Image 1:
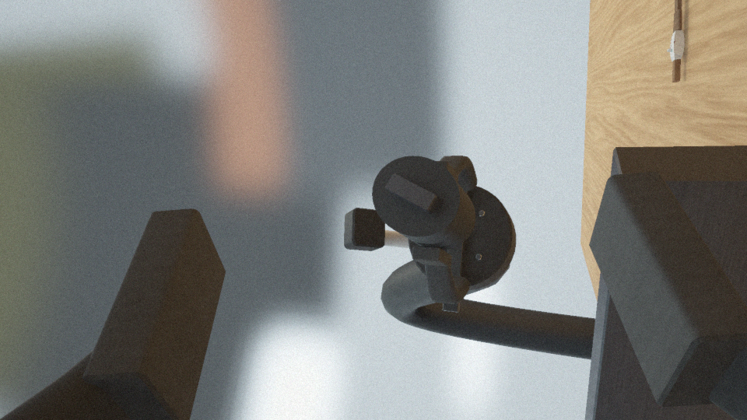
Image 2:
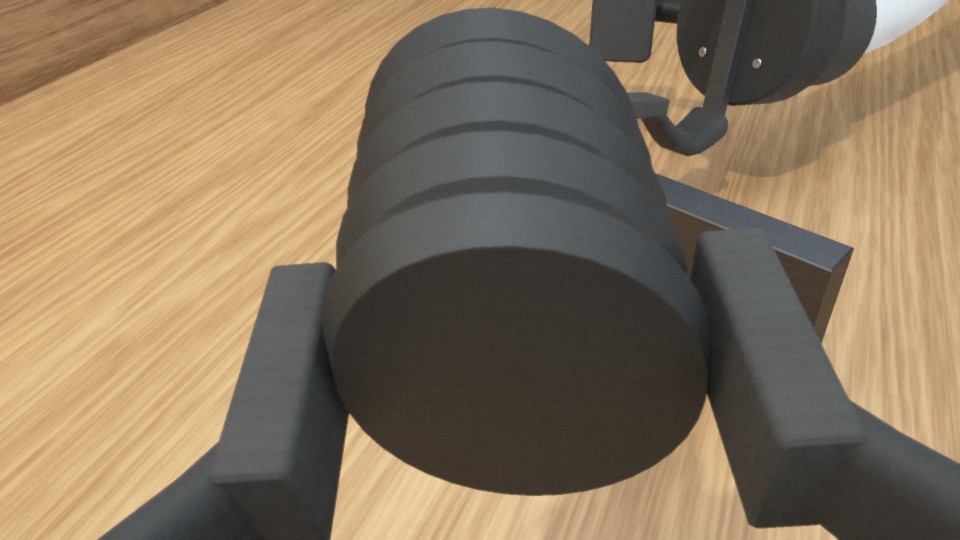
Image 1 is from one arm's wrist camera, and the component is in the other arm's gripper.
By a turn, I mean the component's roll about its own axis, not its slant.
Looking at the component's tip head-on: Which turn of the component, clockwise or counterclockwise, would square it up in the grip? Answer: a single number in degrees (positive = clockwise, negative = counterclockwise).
-26
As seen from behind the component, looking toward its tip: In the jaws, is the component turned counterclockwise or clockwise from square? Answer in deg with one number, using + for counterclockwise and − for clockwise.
26
